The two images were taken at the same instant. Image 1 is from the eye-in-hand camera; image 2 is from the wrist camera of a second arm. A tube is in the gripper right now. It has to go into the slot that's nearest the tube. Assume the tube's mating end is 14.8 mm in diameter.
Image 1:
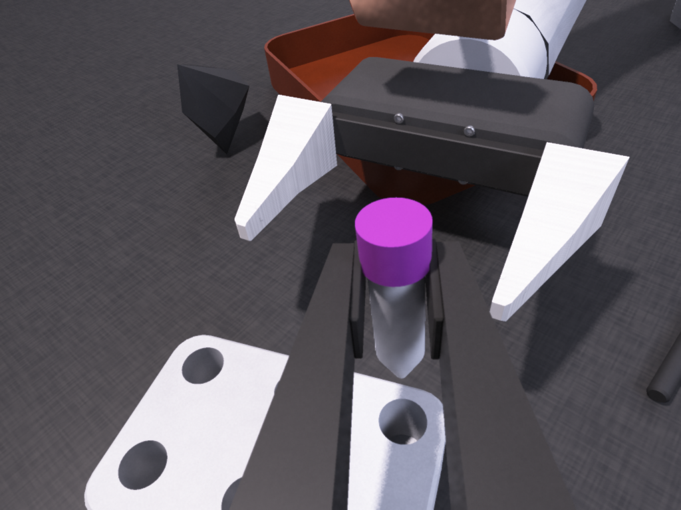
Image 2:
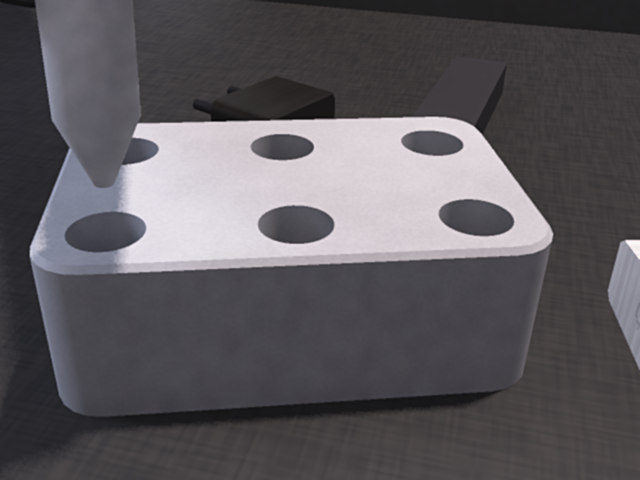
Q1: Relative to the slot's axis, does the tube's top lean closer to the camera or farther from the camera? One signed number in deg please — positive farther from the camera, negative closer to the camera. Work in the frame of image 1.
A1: 2
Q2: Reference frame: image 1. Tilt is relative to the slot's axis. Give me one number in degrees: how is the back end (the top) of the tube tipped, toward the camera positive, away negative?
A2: -2°
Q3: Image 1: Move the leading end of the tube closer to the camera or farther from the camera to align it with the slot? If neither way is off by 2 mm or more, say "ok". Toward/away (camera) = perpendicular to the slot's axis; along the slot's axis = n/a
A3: Closer
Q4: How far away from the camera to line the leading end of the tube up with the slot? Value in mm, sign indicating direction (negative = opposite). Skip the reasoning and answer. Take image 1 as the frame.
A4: -8.8
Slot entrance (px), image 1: [402, 420]
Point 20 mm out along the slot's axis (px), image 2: [92, 139]
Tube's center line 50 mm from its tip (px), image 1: [395, 262]
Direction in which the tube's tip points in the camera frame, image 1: [0.12, 0.72, 0.68]
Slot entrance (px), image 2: [106, 231]
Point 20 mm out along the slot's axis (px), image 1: [402, 390]
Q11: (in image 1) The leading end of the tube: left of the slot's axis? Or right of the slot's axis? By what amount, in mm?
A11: Left, 0.4 mm
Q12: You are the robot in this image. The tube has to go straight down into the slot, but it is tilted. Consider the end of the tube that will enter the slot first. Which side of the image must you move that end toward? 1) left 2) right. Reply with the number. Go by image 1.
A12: 1
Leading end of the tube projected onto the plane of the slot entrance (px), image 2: [114, 252]
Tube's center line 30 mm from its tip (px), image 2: [86, 18]
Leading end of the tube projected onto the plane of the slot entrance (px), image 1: [401, 396]
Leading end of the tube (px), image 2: [104, 183]
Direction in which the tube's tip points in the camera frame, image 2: [-0.06, 0.84, 0.54]
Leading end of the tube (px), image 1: [401, 373]
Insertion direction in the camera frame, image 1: [0.09, 0.70, 0.71]
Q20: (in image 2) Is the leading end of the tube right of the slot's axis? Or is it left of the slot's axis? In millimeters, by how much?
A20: Right, 0.9 mm
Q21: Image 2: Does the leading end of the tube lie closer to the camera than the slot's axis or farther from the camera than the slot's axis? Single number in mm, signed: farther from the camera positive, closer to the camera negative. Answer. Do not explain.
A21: -8.8
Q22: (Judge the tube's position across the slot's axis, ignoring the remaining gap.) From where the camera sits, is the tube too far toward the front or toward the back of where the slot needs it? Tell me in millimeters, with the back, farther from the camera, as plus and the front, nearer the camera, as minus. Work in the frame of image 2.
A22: -8.8 mm
